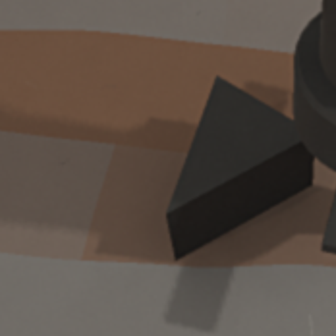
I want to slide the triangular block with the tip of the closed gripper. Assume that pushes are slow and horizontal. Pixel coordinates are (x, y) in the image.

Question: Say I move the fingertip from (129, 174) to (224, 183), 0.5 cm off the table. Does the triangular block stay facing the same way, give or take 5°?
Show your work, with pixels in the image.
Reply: In the image, it goes mostly right.
The center of mass is at (235, 165). Projected to the push's height, it's at (236, 184).
The push's line passes through the center of mass.
Pushing right, through the center of mass, slides it with almost no turn.
Answer: Yes
